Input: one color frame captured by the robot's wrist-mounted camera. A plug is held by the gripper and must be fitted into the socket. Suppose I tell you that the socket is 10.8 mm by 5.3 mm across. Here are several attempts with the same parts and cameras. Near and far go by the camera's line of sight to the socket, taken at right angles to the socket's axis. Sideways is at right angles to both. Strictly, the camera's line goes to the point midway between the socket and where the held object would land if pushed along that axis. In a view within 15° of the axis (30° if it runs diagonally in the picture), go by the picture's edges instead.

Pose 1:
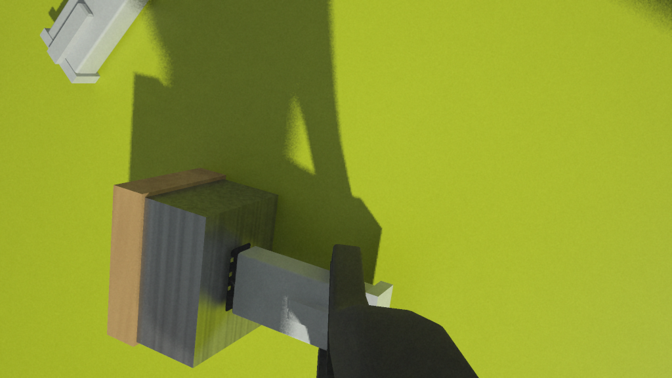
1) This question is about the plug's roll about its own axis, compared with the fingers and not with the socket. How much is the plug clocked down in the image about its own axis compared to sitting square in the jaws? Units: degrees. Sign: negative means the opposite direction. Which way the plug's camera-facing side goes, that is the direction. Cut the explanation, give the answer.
-1

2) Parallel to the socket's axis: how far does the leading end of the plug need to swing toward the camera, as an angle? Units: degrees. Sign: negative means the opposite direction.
0

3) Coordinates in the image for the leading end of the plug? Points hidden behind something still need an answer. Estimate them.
(243, 279)

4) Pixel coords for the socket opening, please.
(238, 276)

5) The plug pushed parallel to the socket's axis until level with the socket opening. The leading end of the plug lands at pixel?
(237, 277)

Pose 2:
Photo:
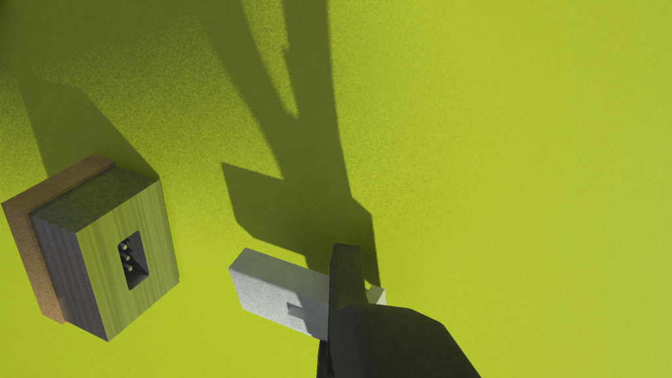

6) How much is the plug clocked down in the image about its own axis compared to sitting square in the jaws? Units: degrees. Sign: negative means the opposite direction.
30

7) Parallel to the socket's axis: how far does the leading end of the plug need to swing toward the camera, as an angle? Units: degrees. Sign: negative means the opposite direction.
0

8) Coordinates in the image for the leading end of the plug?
(243, 278)

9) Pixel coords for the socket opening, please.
(134, 260)

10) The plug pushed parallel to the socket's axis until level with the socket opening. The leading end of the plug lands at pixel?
(129, 234)

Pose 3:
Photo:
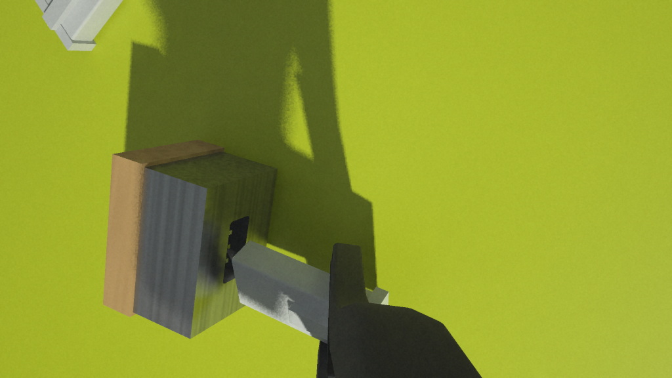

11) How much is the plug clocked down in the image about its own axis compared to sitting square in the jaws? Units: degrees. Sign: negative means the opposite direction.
26

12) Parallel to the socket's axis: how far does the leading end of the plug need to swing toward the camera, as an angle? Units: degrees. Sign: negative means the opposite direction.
0

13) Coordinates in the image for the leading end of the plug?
(244, 271)

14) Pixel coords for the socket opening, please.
(236, 249)

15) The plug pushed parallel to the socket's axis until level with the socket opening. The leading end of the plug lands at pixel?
(231, 266)

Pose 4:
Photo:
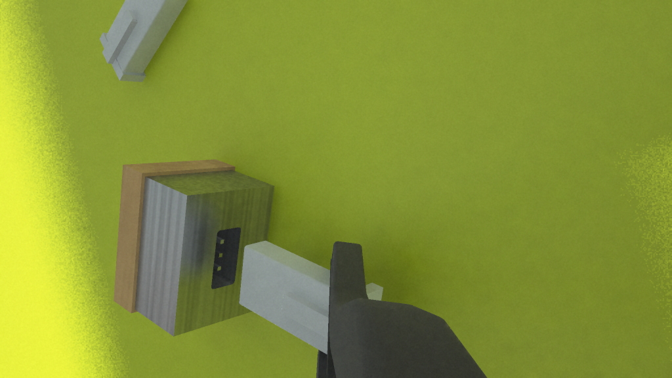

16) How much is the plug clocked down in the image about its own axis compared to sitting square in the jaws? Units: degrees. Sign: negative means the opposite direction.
0

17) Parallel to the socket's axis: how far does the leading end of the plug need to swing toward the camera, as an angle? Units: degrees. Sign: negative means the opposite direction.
0

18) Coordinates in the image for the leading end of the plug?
(252, 271)

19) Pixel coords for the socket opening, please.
(226, 258)

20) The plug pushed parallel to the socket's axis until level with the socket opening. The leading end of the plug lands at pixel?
(225, 258)

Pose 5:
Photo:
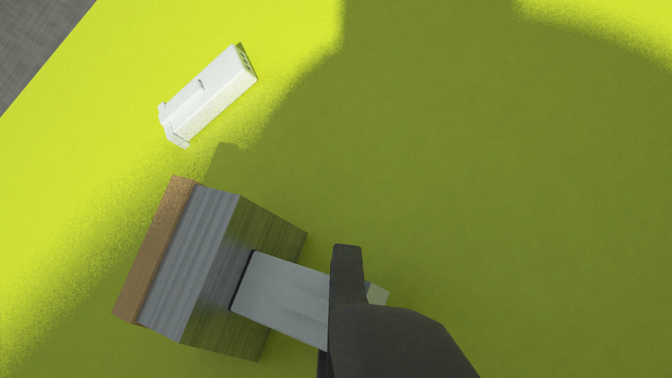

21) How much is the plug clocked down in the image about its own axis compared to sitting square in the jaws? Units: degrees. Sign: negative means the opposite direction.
-29

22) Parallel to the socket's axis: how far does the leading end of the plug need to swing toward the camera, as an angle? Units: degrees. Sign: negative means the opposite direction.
0

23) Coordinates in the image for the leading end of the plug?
(251, 283)

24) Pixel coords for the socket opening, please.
(249, 282)

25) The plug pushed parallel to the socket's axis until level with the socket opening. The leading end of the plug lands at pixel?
(250, 283)

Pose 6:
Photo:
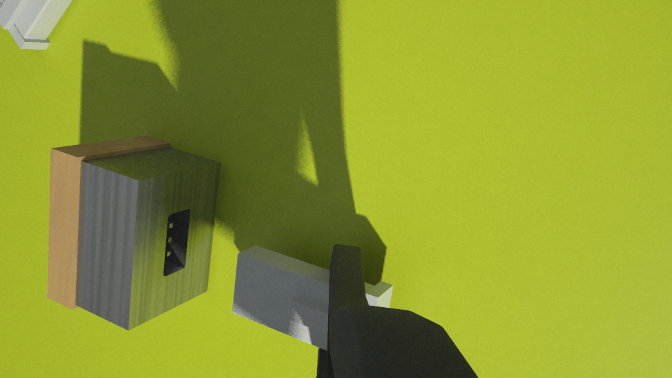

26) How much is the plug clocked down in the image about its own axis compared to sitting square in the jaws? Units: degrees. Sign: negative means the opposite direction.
0

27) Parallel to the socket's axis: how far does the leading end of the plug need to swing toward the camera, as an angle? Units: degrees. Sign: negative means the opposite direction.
1

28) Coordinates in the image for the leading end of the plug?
(243, 278)

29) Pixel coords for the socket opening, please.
(176, 242)

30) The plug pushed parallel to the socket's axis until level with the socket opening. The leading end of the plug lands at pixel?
(186, 256)

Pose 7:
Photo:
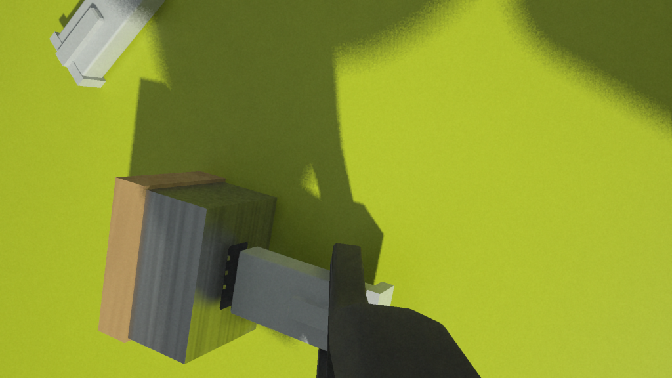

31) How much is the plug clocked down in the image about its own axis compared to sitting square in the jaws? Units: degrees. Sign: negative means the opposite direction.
-6

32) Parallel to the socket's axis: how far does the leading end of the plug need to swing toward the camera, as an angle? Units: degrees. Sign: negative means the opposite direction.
0

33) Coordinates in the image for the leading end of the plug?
(243, 279)

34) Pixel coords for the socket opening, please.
(233, 275)

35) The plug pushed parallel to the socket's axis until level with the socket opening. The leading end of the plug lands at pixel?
(234, 275)

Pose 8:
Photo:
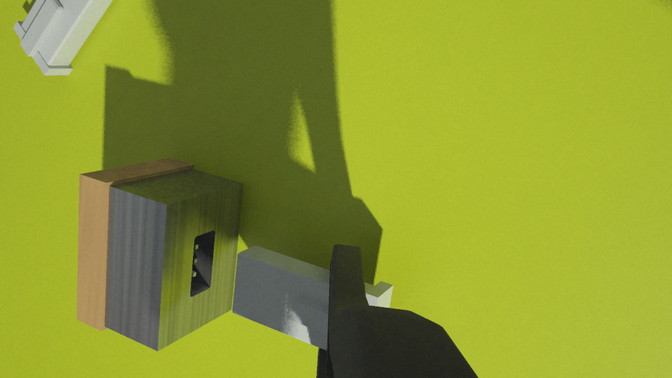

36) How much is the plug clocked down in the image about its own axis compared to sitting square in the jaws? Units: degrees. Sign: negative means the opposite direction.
0

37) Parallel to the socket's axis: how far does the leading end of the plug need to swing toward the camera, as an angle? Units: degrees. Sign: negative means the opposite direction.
0

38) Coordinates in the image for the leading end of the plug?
(243, 278)

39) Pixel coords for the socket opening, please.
(202, 263)

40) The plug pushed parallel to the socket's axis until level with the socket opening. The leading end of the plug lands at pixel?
(202, 263)
